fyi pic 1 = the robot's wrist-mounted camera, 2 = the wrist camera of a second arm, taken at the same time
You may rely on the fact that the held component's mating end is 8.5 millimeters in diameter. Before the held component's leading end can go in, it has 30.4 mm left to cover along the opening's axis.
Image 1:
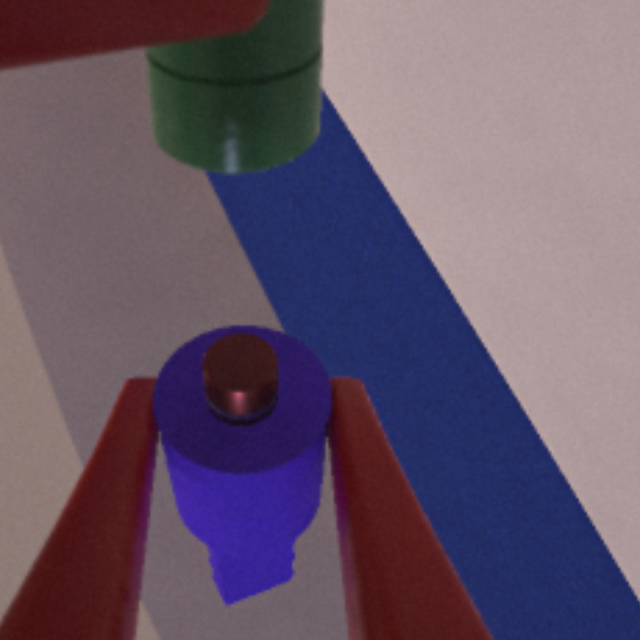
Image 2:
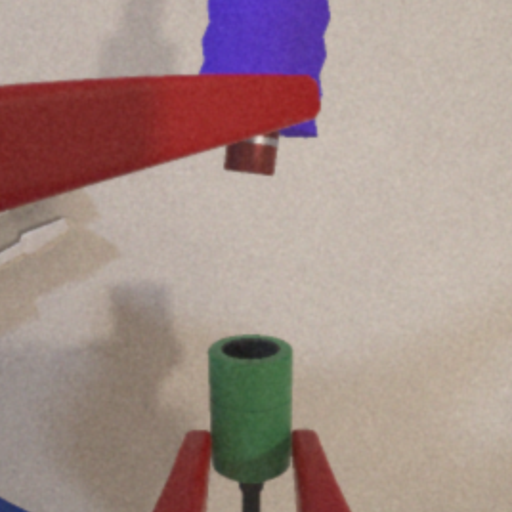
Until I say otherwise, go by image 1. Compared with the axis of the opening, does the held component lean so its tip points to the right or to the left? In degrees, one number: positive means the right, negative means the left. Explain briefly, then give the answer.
Tip at (240, 361)
50 mm back along its center line: (250, 528)
If it were straight, that would be at (245, 569)
The difference has a component of 6.3 px to the right
At about 6.44 px/mm, that's 6.3 / 6.44 = 1.0 mm
Its tail end leans asin(1.0 / 50) = 1° that way, so its tip points to the left
Answer: -1
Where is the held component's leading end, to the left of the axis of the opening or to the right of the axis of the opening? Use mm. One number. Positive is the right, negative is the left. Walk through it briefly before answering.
Tip at (240, 361), opening at (235, 128)
Gap along the axis ≈ 30.4 mm
Pushed straight in, it lands at (234, 129)
Its miss has a component of 1.3 px to the left
Scale that way ≈ 11.19 px/mm
Offset = 1.3 / 11.19 = 0.1 mm
Answer: -0.1
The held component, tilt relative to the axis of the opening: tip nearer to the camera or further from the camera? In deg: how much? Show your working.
Tip at (240, 361)
50 mm back along its center line: (250, 528)
If it were straight, that would be at (245, 569)
The difference has a component of 39.8 px further from the camera
At about 5.27 px/mm, that's 39.8 / 5.27 = 7.6 mm
Its tail end leans asin(7.6 / 50) = 9° that way, so its tip points nearer to the camera
Answer: Nearer, 9°
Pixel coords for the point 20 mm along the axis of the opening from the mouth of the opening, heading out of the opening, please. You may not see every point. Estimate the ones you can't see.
(239, 293)
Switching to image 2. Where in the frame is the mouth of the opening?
(250, 348)
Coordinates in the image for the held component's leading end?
(248, 173)
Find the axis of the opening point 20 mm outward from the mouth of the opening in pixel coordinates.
(249, 235)
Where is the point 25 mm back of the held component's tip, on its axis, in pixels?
(266, 26)
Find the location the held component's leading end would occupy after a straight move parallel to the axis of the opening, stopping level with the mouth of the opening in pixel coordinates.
(250, 348)
